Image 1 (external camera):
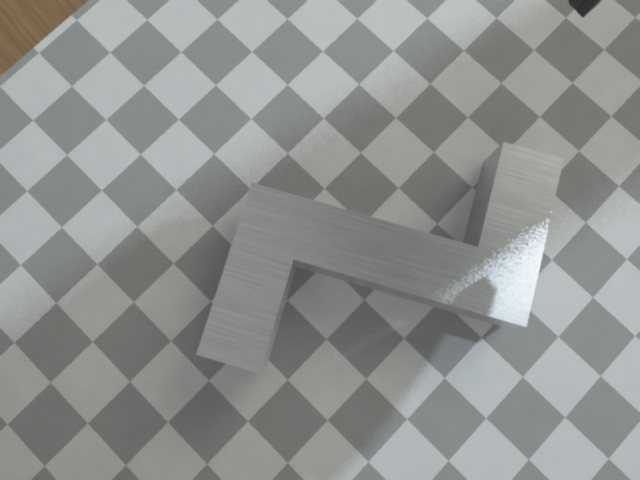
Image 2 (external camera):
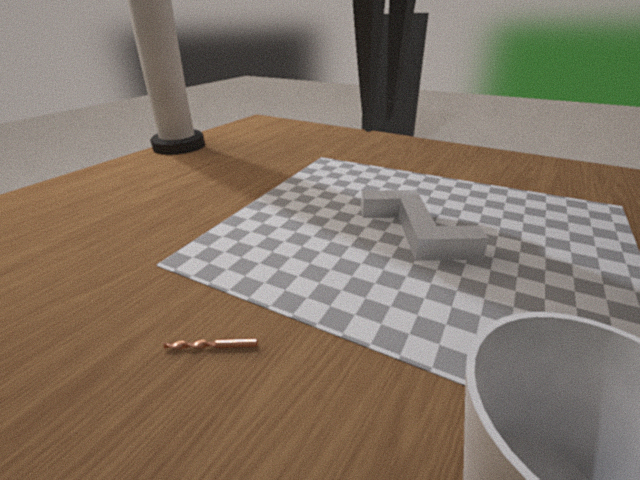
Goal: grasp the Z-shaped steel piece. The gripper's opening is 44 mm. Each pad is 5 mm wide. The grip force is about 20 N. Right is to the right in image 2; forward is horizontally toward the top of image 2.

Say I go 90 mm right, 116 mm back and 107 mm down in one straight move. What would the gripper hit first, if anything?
The Z-shaped steel piece
